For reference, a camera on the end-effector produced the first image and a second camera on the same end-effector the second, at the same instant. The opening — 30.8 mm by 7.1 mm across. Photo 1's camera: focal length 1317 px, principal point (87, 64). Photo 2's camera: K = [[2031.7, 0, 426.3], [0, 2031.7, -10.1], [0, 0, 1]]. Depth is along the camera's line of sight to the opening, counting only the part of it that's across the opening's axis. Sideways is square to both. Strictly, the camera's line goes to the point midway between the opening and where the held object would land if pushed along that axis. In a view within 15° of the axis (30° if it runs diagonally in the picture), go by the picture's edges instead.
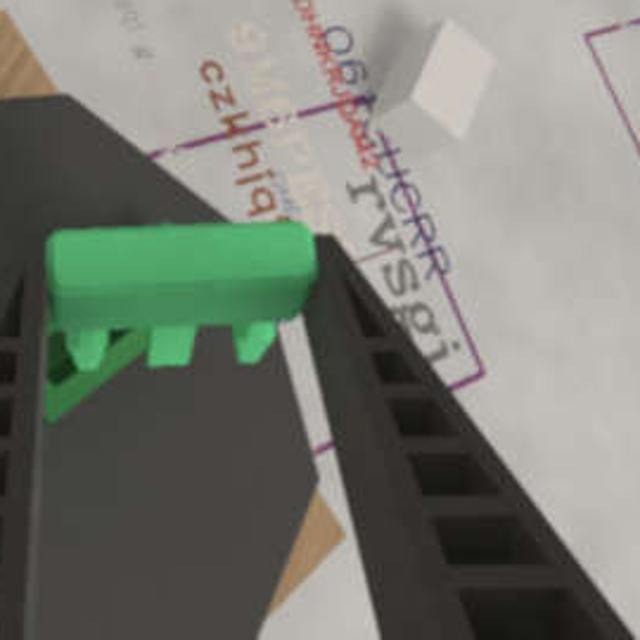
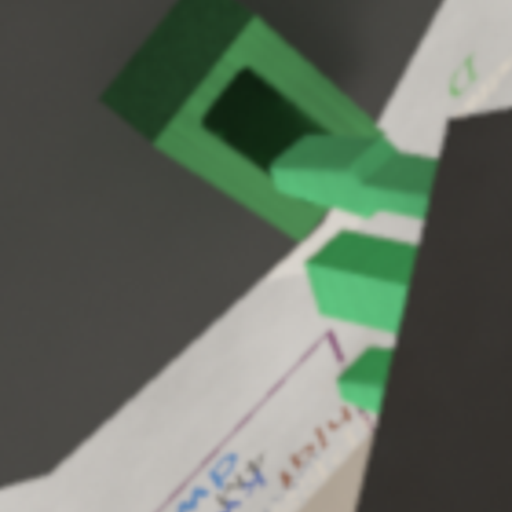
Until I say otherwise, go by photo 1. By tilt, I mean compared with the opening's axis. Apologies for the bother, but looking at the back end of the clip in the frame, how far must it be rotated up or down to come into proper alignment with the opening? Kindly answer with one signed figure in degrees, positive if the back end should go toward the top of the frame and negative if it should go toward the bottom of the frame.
-16.3°
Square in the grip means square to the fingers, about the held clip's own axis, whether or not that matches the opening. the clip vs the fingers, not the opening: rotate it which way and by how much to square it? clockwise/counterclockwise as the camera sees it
clockwise, 2.7°
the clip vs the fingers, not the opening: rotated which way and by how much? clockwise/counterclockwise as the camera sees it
counterclockwise, 2.7°
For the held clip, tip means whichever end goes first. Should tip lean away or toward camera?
toward
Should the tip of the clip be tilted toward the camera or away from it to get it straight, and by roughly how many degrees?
Toward the camera, 22.3°
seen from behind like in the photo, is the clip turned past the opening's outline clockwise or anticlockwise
clockwise
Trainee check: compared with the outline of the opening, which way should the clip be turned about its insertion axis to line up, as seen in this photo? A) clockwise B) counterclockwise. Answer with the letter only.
B
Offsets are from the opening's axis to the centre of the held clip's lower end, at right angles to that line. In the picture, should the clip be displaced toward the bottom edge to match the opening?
No
